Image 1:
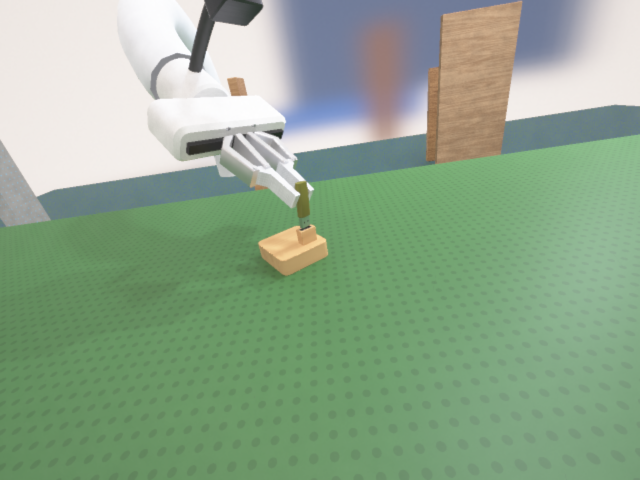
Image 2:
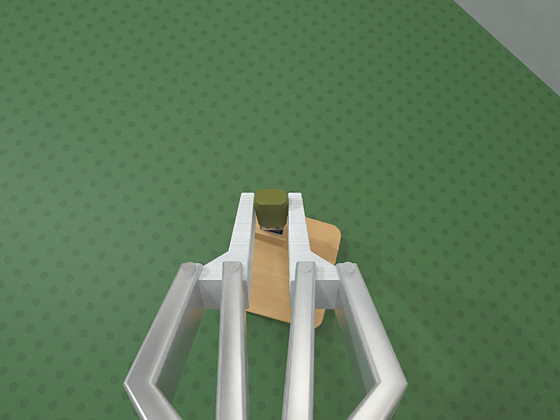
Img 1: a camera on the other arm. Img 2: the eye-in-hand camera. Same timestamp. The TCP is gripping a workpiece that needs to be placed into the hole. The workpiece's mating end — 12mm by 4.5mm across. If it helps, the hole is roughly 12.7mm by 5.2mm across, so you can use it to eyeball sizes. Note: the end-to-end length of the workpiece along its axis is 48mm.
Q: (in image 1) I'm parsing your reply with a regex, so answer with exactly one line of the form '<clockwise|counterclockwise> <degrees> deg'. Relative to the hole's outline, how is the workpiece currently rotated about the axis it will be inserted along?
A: counterclockwise 15 deg

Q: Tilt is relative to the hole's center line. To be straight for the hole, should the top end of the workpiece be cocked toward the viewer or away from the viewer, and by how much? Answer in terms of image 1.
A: Toward the viewer, 2°

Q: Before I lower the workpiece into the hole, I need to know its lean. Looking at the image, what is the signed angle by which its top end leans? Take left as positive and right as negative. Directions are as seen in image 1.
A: -4°

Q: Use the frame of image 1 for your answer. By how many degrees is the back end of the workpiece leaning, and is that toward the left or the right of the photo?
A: 4°, toward the right.
